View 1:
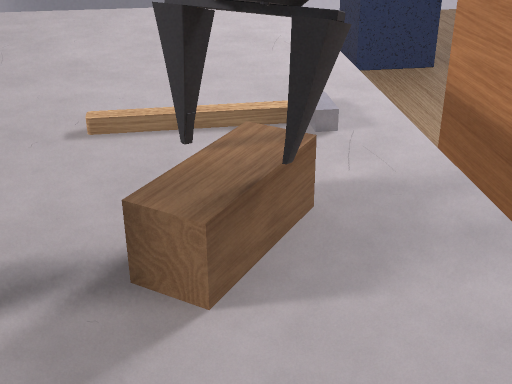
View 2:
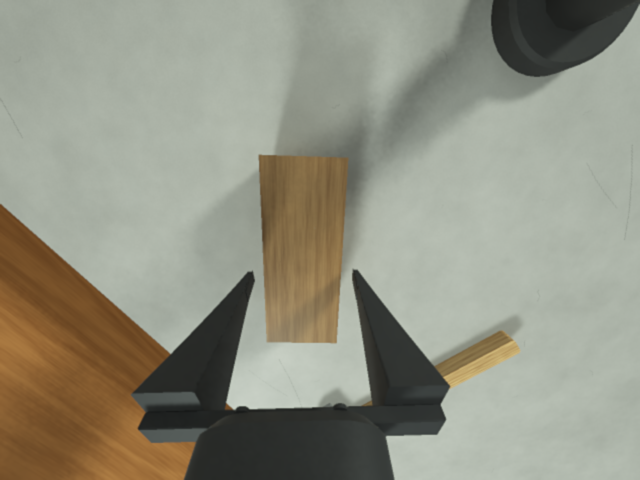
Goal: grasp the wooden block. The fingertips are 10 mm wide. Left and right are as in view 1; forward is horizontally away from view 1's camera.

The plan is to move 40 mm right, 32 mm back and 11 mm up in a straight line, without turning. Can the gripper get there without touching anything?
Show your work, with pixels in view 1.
Path of the gripper's tip: [235, 153] to [302, 156]
Height above the table: 60 mm to 71 mm
Nothing is in the way.
Answer: Yes
